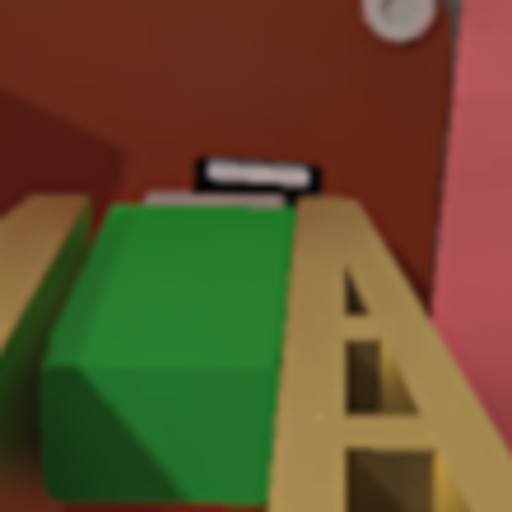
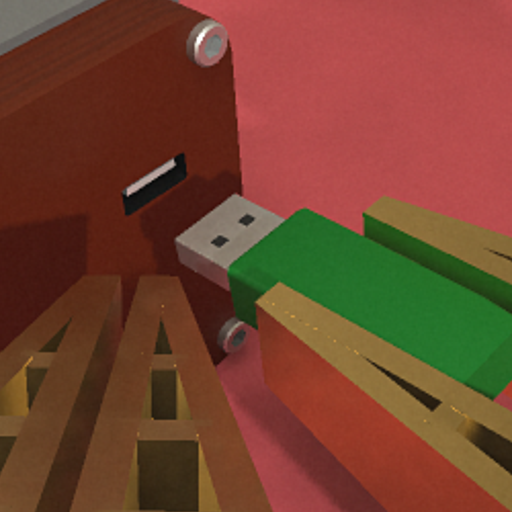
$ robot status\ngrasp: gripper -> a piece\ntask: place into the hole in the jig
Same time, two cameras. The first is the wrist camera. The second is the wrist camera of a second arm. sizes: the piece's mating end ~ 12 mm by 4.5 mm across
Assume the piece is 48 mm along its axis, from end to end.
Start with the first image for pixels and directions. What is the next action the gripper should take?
Swing the piece's rear end 3° away from the viewer, pivoting on its tip. Roll it 4° clockwise, as seen from its rear end. Shift the piece 0.33 cm to the right and 0.12 cm away from the viewer. Then push it straight in.
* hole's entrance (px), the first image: (257, 185)
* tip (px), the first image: (215, 218)
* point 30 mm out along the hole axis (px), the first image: (239, 304)
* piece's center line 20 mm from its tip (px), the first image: (197, 290)
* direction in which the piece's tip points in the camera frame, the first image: [0.00, -0.26, 0.97]
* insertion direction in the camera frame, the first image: [0.01, -0.32, 0.95]
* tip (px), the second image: (207, 227)
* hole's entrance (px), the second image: (155, 184)
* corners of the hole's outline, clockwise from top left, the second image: (121, 190), (184, 150), (187, 177), (125, 217)
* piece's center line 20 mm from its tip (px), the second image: (314, 285)
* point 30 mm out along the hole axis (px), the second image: (304, 273)
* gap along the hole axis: 1.46 cm
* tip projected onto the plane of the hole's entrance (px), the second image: (138, 185)
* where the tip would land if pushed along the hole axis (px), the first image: (226, 167)
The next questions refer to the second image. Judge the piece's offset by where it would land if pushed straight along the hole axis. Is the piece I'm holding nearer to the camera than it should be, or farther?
It's nearer than it should be.
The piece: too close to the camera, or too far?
Too close
